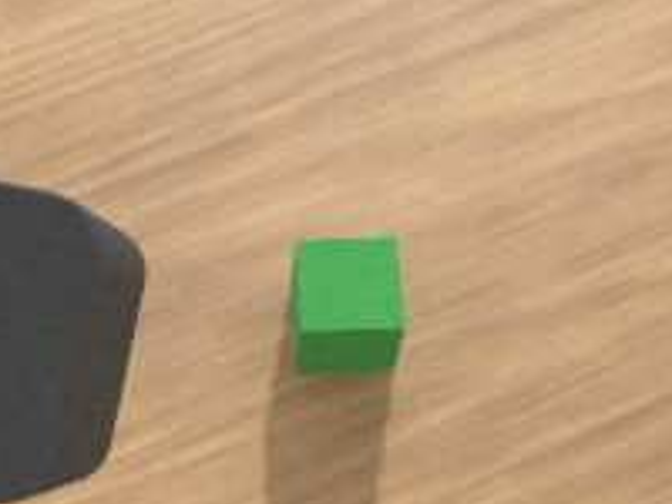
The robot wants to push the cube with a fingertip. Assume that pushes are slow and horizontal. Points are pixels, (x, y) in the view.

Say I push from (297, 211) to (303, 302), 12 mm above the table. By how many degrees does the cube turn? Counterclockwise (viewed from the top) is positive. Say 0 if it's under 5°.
42
